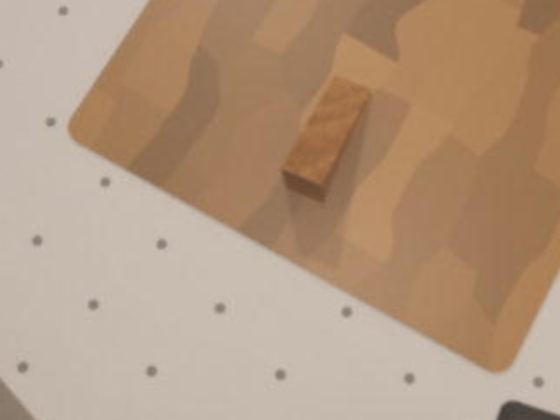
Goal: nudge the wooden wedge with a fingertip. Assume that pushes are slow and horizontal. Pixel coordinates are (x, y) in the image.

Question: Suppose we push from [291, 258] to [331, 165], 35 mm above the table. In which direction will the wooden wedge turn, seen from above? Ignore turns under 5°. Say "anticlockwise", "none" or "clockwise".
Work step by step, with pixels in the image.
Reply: In the image, it goes mostly up.
The center of mass is at [321, 148]. Projected to the push's height, it's at [320, 138].
The push's line passes right of the center of mass.
Pushing up, right of the center of mass, turns it counterclockwise.
Answer: anticlockwise
